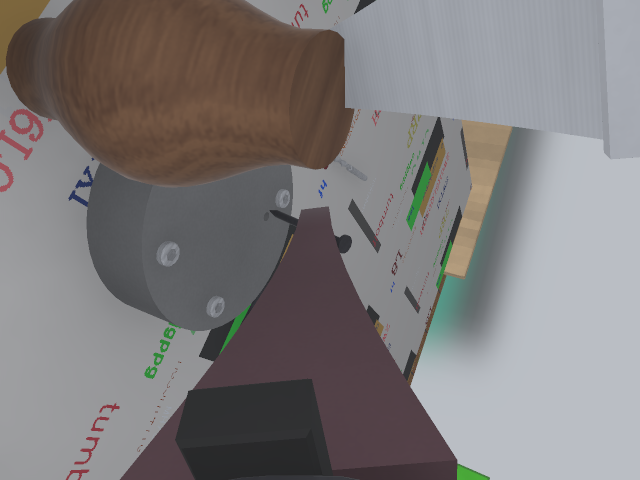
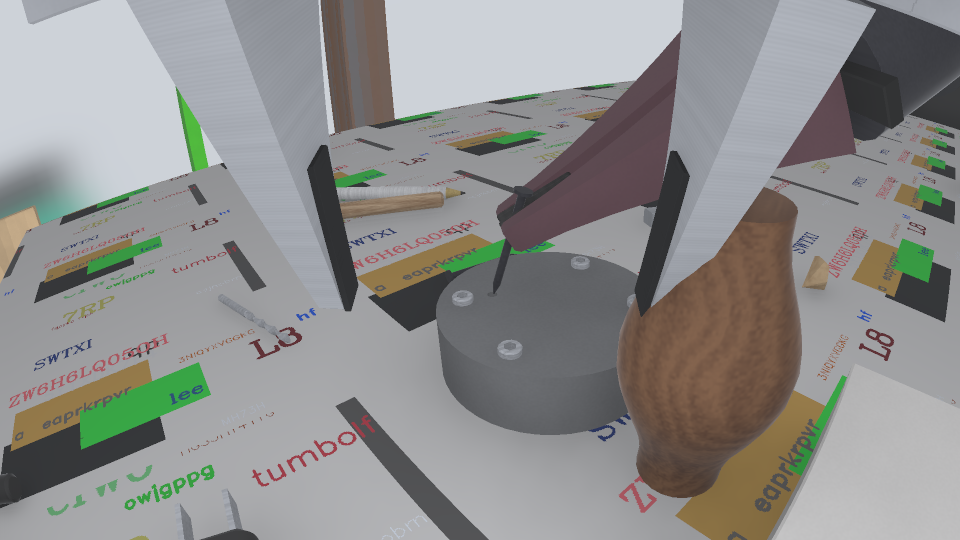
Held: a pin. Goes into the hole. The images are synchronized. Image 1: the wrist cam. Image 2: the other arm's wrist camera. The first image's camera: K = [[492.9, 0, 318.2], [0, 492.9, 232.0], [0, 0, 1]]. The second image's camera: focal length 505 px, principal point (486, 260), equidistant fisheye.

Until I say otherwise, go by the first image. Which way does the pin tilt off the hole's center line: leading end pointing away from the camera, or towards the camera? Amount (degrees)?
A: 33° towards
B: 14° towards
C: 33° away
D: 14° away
D
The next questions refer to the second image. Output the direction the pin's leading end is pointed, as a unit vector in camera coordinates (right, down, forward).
[-0.23, 0.85, 0.47]
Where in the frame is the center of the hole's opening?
(492, 294)
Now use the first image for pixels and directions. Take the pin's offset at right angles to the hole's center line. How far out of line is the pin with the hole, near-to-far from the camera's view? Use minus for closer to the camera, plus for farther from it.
-2 mm
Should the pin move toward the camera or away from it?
away
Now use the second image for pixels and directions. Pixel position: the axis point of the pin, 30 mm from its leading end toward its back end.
(519, 203)
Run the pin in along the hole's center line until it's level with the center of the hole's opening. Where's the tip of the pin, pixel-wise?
(494, 299)
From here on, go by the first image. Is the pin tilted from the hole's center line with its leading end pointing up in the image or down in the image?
Up
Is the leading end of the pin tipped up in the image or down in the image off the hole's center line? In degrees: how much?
Up, 7°
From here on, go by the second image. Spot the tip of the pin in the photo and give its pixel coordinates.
(493, 293)
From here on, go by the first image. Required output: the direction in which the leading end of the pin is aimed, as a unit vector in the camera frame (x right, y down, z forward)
[-0.69, -0.31, 0.65]
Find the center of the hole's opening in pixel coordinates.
(266, 216)
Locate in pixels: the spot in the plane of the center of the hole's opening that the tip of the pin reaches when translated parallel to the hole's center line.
(264, 209)
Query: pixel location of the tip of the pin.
(269, 210)
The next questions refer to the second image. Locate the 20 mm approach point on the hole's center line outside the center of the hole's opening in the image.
(489, 235)
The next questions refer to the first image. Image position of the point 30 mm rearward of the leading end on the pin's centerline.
(335, 240)
